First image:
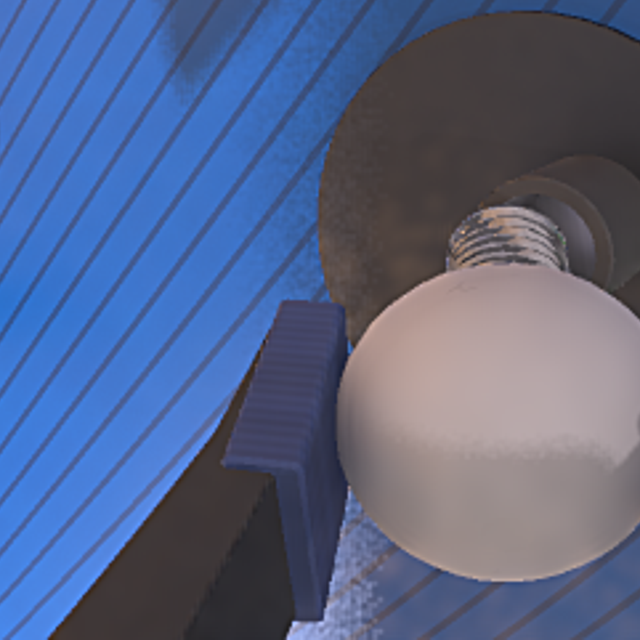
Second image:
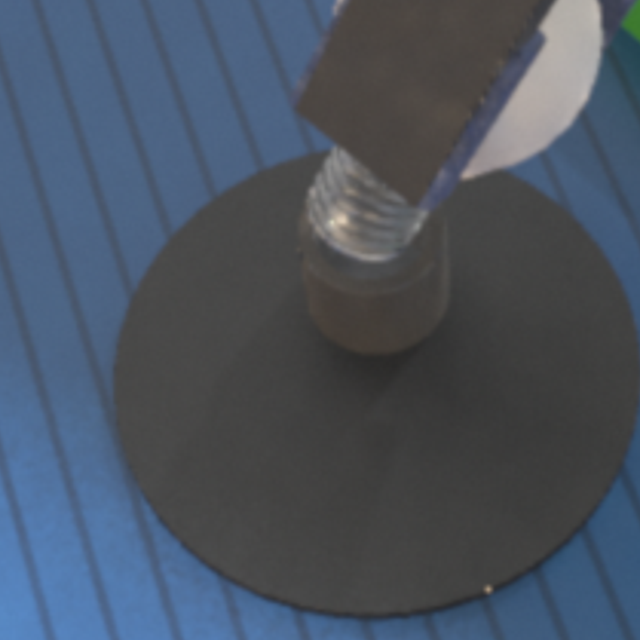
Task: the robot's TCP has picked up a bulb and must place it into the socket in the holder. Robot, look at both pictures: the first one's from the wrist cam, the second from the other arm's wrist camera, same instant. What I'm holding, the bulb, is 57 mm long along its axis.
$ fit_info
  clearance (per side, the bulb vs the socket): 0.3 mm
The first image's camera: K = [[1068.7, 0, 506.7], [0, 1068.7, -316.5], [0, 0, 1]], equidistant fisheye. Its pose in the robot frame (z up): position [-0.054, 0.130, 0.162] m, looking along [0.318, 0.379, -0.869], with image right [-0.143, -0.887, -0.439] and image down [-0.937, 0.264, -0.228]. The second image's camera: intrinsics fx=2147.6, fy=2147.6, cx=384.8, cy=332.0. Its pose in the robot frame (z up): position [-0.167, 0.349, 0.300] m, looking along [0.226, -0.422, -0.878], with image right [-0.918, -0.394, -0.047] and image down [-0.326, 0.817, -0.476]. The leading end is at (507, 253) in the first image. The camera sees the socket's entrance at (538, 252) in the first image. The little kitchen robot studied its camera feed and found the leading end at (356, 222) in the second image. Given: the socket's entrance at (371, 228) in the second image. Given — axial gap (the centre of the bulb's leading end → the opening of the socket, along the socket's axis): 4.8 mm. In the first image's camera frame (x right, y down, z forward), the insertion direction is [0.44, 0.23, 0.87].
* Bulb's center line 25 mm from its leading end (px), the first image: (507, 353)
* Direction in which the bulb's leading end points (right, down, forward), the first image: [0.00, 0.00, 1.00]
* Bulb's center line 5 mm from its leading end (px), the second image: (369, 200)
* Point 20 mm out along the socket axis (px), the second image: (364, 156)
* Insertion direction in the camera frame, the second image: [0.05, 0.48, 0.88]
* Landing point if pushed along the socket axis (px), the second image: (358, 238)
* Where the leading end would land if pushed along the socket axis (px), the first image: (522, 245)
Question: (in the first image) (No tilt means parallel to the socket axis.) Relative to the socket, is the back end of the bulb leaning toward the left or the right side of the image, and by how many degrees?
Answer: Toward the right side, 25.1 degrees
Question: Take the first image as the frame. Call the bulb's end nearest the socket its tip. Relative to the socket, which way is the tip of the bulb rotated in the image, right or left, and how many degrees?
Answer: Left, 25.1 degrees
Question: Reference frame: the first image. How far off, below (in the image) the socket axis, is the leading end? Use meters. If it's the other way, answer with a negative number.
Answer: -0.001
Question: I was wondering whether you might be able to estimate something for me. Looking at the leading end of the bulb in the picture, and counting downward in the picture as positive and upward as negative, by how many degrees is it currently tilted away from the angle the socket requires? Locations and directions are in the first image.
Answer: -14.7°
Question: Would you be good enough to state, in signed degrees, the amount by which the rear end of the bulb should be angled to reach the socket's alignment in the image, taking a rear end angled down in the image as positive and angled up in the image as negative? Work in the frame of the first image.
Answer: -14.7°
